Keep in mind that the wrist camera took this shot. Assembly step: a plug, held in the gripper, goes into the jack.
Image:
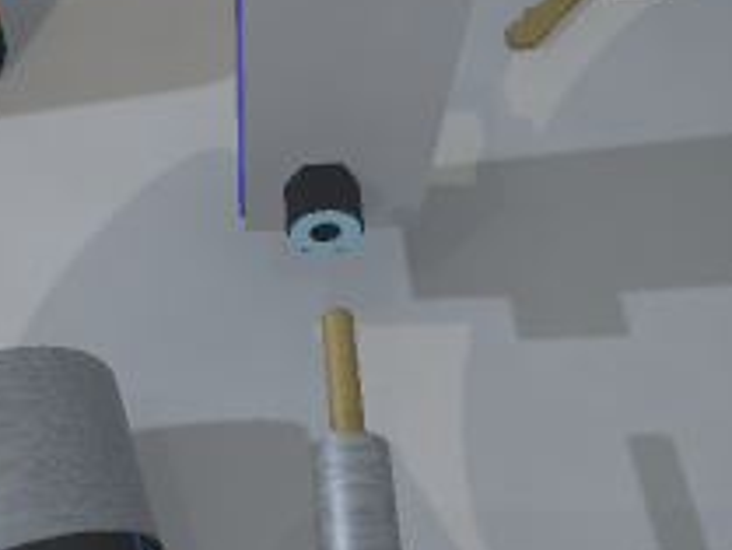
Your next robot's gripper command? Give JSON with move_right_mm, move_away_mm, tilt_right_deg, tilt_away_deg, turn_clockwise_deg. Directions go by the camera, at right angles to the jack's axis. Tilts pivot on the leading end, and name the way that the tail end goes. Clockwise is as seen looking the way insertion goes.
{"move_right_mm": -0.5, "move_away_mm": 5.4, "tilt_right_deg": 0, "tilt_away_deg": 1, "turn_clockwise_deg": 0}
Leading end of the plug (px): [336, 314]
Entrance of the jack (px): [325, 232]
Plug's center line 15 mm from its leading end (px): [347, 423]
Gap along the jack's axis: 17 mm
